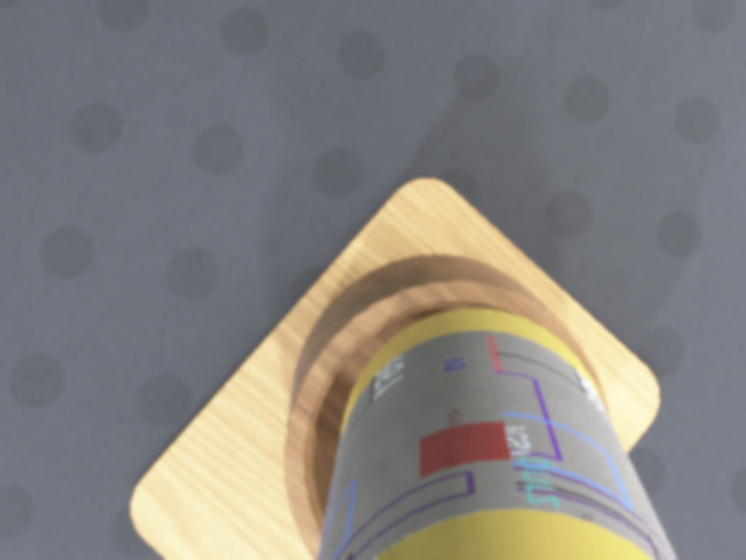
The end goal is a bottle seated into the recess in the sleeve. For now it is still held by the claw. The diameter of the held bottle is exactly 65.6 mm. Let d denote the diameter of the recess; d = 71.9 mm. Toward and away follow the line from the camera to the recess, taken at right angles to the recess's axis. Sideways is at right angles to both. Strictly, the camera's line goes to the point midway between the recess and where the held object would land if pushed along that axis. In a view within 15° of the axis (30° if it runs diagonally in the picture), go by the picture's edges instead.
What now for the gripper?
Swing the bottle's back end 7° right, pivoting on its leading end. Move the bottle 6 mm left and 4 mm farther from the camera. Then guide it straight in.
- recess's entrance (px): [452, 452]
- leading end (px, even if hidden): [473, 437]
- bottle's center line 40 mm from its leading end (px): [485, 526]
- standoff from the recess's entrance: 7 mm
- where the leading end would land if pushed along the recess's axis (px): [469, 427]
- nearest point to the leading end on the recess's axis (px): [456, 463]
